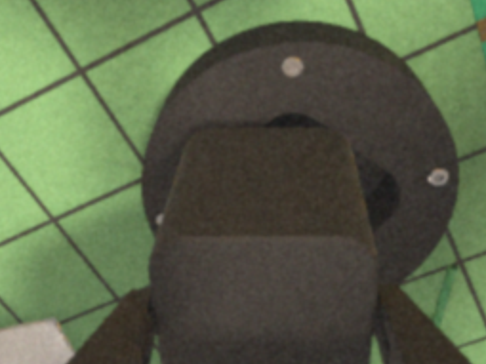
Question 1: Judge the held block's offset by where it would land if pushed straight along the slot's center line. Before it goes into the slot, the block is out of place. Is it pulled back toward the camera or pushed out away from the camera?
Pulled back

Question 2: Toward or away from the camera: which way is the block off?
Toward the camera

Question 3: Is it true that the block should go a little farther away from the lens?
Yes

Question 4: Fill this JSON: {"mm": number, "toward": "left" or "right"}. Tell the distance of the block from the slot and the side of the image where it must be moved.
{"mm": 11.2, "toward": "right"}
